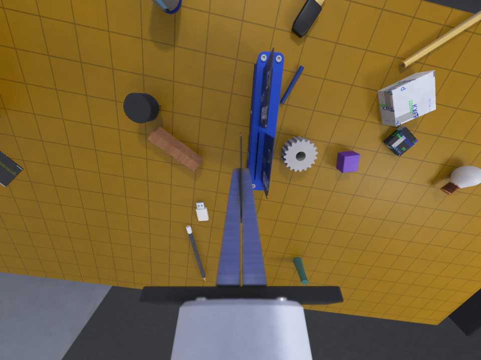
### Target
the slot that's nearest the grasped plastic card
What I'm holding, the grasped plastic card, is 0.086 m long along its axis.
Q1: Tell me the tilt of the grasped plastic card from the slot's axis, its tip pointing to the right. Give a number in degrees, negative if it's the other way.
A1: 0

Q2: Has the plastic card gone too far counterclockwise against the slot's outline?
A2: Yes

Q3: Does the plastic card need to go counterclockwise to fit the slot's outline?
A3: No

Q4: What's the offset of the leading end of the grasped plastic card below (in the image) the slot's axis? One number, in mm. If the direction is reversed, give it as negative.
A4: -0.9

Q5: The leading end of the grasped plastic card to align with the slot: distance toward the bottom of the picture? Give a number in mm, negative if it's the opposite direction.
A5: 0.9

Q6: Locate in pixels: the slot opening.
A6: (256, 157)

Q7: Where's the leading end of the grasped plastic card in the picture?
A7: (240, 158)

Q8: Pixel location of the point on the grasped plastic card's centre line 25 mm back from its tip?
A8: (240, 163)

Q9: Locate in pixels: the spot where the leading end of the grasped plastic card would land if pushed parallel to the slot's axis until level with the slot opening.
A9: (240, 156)

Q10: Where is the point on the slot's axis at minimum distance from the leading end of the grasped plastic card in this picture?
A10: (257, 159)
